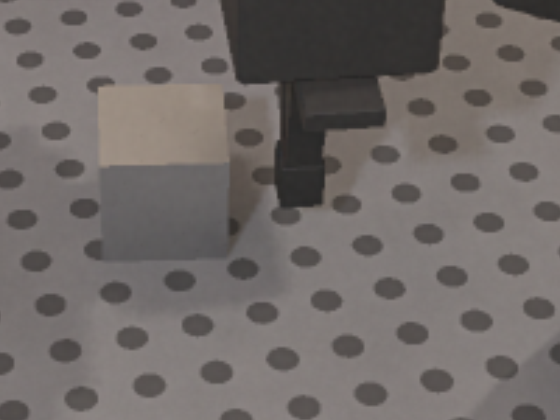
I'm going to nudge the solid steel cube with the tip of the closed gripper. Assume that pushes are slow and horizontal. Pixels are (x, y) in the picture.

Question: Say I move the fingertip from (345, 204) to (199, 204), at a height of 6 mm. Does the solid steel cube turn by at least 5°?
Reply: No

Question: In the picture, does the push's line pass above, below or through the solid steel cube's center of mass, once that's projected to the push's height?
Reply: Through it

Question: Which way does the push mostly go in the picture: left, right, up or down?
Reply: left
